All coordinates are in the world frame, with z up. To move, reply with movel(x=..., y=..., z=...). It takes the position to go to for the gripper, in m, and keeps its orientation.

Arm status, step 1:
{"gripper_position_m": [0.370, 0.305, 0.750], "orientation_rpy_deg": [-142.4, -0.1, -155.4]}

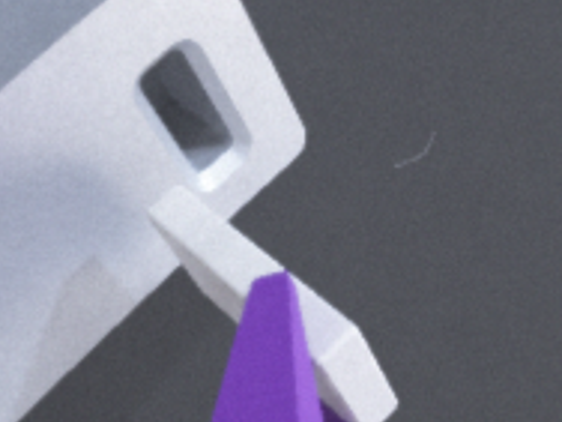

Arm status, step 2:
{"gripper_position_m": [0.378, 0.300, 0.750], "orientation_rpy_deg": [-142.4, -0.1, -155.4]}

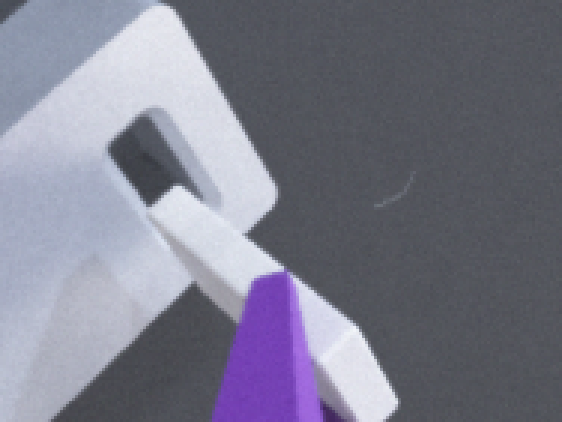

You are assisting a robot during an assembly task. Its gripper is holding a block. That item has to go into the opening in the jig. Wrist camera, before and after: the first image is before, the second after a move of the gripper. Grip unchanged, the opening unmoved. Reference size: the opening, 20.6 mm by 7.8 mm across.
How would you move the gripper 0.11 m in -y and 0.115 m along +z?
movel(x=0.378, y=0.190, z=0.865)
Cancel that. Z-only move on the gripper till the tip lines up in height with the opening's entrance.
movel(x=0.378, y=0.300, z=0.740)
